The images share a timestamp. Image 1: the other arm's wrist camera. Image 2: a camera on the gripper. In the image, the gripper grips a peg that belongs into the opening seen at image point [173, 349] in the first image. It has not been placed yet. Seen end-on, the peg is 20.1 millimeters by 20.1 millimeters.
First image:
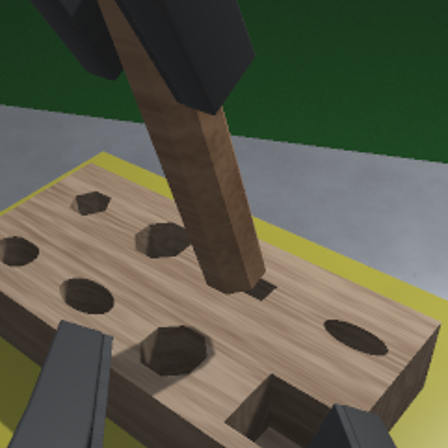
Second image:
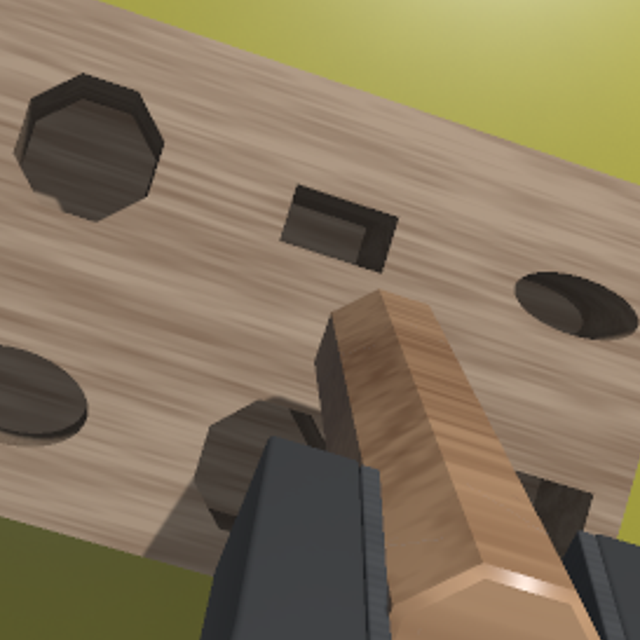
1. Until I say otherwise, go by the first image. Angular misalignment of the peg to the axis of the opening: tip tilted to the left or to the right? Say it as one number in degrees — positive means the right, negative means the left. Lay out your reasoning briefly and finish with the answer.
Tip at (235, 270)
50 mm back along its center line: (199, 162)
If it were straight, that would be at (234, 140)
The difference has a component of 36.2 px to the left
At about 3.5 px/mm, that's 36.2 / 3.5 = 10.3 mm
Its back end leans asin(10.3 / 50) = 12° that way, so its tip points to the right
Final answer: 12

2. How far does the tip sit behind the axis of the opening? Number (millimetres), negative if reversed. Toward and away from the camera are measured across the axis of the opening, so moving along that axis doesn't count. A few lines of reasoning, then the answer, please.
Tip at (235, 270), opening at (173, 349)
Gap along the axis ≈ 24.5 mm
Pushed straight in, it lands at (235, 322)
Its miss has a component of 25.4 px away from the viewer
Scale that way ≈ 2.04 px/mm
Offset = 25.4 / 2.04 = 12.5 mm
Final answer: 12.5

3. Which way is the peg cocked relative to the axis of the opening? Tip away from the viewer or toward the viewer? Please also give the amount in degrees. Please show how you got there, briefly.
If it were straight, the peg would be seen about 49° from end-on
It's seen about 40° from end-on
Its back end leans 49 - 40 = 9° toward the viewer, so its tip points away from the viewer
Final answer: 9° away
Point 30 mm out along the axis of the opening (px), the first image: (167, 286)
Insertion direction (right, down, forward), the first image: [0.09, 0.76, 0.64]
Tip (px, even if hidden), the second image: (382, 354)
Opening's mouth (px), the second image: (265, 471)
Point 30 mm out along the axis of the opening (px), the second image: (290, 492)
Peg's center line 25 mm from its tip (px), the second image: (397, 400)
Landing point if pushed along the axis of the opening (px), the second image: (353, 351)

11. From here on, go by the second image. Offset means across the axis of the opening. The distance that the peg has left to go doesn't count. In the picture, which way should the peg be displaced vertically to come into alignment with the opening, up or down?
Down

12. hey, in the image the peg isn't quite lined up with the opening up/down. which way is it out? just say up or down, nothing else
up
